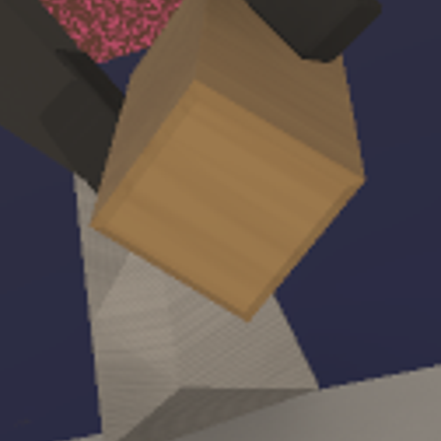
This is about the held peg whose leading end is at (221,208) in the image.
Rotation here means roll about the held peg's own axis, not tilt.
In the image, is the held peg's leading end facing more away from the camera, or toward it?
Toward

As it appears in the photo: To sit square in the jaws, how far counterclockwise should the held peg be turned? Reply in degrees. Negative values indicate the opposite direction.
-8

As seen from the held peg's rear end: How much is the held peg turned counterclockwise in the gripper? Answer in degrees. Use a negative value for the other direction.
-8
